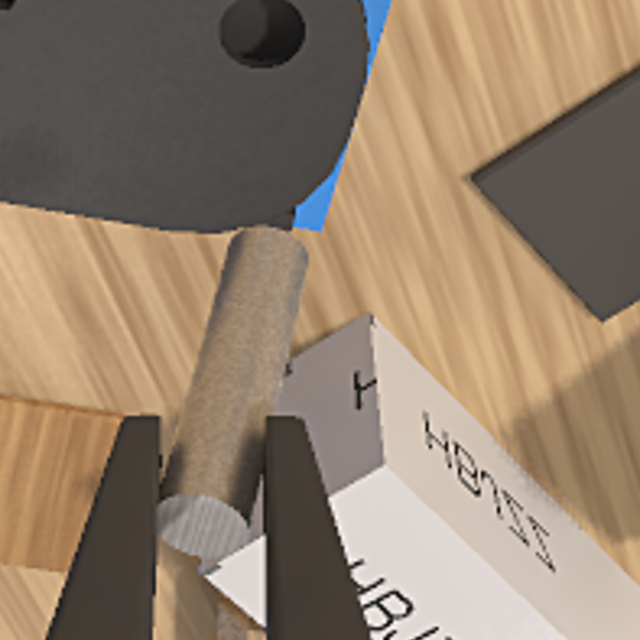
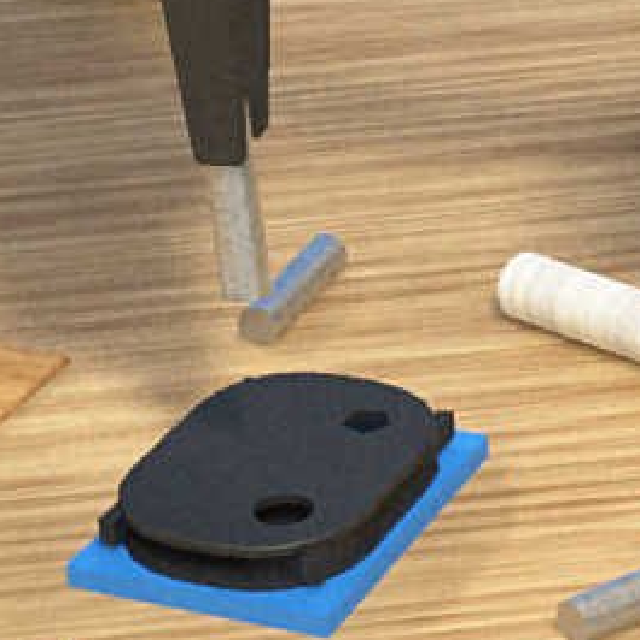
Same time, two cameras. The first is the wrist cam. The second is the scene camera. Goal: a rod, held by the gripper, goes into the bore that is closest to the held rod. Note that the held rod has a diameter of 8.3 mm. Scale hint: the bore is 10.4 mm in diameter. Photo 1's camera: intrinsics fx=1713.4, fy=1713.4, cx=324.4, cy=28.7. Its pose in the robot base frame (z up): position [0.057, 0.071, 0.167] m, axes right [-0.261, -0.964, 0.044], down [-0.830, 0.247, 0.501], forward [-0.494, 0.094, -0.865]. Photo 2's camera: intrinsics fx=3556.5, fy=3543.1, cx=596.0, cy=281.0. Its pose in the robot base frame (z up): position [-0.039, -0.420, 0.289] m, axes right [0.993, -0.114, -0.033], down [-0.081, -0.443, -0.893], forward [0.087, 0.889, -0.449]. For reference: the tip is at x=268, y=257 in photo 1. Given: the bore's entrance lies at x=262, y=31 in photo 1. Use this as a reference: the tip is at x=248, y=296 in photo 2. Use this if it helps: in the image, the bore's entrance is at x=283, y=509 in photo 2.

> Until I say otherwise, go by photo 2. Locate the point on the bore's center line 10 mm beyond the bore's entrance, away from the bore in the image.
x=278, y=457
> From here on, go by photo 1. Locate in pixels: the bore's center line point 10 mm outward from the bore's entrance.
x=263, y=75
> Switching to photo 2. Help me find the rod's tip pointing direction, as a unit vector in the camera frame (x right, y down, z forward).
[0.11, 0.96, 0.25]
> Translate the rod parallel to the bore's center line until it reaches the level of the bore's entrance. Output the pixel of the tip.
x=266, y=508
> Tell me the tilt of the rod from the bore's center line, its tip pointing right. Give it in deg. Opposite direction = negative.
3
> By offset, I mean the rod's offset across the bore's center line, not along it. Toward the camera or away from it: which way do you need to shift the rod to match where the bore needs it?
Toward
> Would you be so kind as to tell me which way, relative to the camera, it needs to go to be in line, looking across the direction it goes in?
Toward the camera
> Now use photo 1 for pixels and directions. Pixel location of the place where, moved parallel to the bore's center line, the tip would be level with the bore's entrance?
x=263, y=51
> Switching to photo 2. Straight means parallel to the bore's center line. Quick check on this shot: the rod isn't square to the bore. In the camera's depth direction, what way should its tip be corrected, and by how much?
Away from the camera, 12°
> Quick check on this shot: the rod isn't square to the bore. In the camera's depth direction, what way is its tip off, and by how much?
Toward the camera, 12°
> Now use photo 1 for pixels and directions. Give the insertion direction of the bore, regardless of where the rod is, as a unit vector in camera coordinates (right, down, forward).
[-0.04, -0.50, 0.86]
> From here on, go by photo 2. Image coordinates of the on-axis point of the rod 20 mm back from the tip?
x=231, y=177
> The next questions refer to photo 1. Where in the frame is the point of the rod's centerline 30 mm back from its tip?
x=207, y=498
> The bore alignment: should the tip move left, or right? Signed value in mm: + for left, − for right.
0.1
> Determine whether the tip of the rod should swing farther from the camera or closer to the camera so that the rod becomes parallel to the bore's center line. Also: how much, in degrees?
Farther, 6 degrees
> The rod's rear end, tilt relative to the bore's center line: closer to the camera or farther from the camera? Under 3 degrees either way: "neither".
Farther
